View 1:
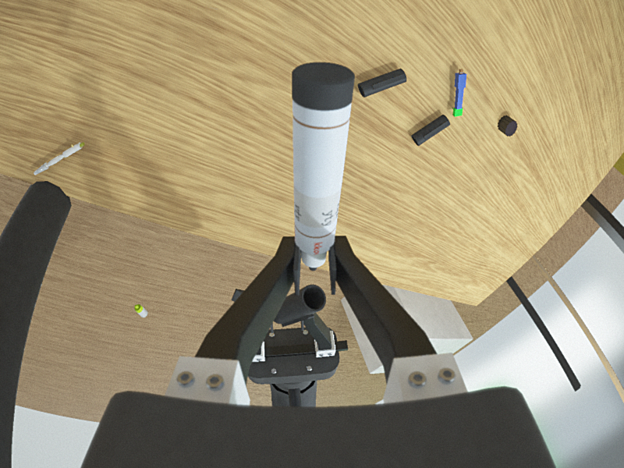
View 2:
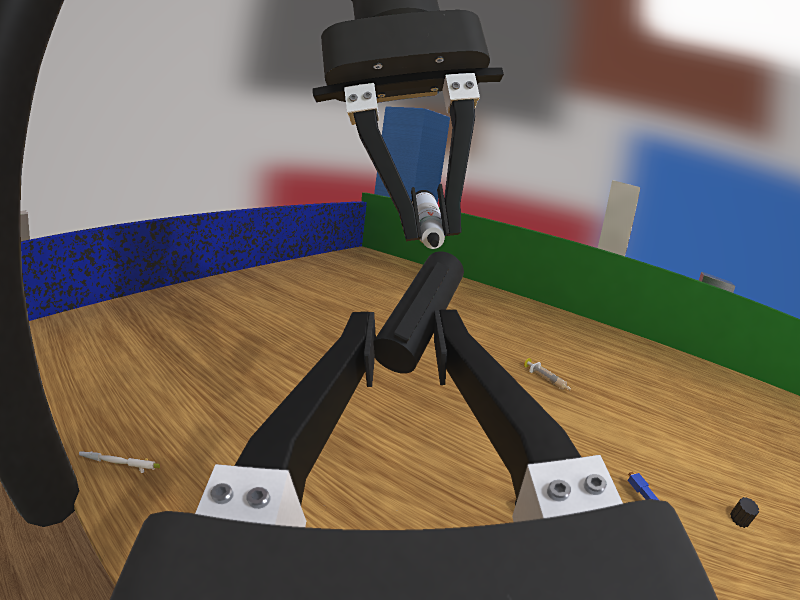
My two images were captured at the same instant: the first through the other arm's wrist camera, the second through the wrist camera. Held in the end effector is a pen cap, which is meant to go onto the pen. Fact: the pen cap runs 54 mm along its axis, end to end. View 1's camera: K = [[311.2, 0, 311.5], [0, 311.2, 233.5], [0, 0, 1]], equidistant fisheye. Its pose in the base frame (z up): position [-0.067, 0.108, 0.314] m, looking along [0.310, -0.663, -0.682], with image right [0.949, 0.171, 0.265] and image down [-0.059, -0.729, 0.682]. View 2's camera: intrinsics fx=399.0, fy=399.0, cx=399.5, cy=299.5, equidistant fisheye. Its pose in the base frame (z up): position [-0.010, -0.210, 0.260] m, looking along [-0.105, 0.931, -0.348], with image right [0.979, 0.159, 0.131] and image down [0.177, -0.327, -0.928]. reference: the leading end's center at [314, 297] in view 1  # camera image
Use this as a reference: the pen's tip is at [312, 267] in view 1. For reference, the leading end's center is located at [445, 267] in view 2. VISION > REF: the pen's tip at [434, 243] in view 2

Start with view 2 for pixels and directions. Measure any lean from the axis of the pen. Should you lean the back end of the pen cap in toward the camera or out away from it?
toward
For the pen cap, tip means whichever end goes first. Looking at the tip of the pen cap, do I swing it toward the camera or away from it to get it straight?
Away
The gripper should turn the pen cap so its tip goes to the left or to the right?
So the tip goes to the left.
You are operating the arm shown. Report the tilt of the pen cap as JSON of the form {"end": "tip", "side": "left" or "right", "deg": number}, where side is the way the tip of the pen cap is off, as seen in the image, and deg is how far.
{"end": "tip", "side": "right", "deg": 28}
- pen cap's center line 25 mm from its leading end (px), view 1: [296, 305]
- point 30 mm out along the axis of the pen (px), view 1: [311, 295]
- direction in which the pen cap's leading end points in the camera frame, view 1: [0.47, -0.38, -0.80]
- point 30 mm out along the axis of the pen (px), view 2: [440, 265]
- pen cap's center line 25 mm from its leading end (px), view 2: [423, 304]
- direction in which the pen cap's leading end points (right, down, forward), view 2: [0.41, -0.63, 0.66]
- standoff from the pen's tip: 33 mm
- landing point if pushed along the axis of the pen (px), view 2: [438, 243]
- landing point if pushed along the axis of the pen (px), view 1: [316, 267]
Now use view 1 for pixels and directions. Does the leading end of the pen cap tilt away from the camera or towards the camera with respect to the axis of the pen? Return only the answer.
towards
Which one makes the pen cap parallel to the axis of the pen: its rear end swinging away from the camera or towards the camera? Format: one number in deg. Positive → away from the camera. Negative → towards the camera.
-12
